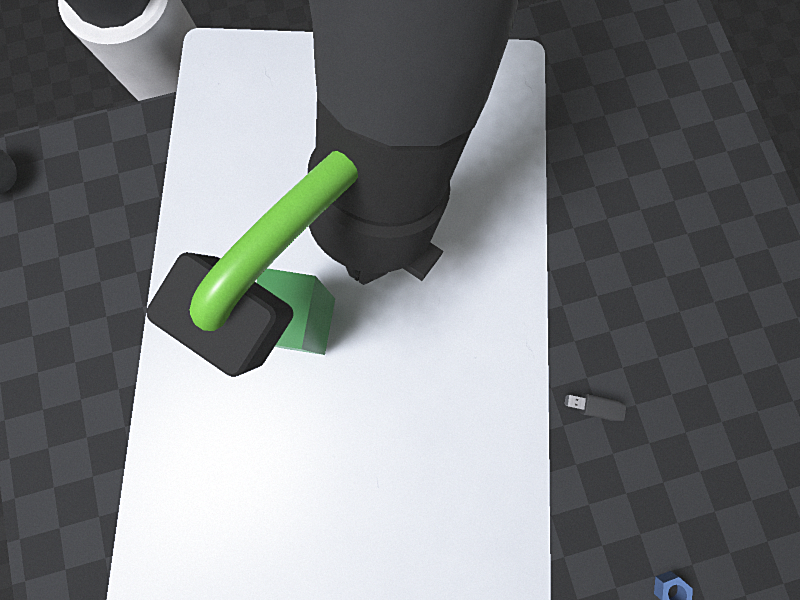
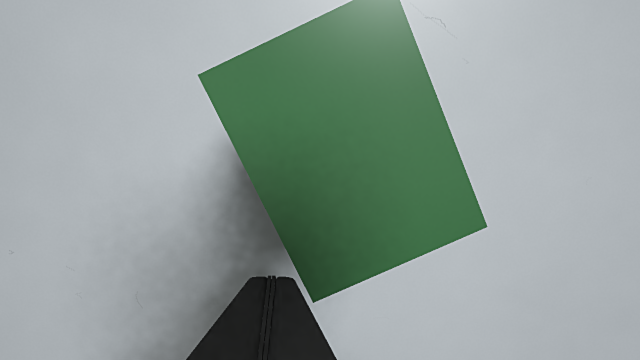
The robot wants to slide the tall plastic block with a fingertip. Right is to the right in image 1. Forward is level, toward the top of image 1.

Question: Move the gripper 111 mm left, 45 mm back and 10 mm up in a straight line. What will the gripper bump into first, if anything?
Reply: The tall plastic block
